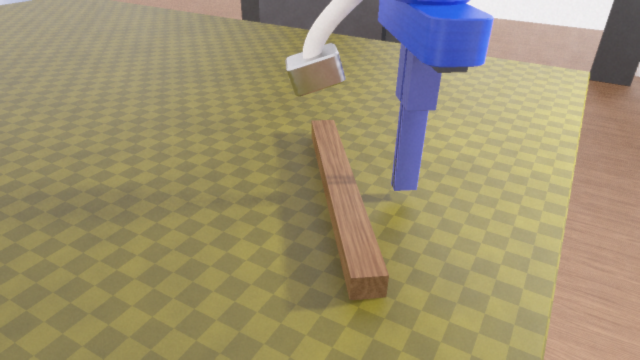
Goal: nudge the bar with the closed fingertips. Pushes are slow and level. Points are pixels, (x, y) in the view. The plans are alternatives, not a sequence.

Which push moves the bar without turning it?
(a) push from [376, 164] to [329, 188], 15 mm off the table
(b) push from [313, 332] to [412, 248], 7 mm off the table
(a)

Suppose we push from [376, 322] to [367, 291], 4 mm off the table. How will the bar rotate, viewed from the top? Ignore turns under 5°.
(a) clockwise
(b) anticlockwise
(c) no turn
c

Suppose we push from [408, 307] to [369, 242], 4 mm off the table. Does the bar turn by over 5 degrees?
No.
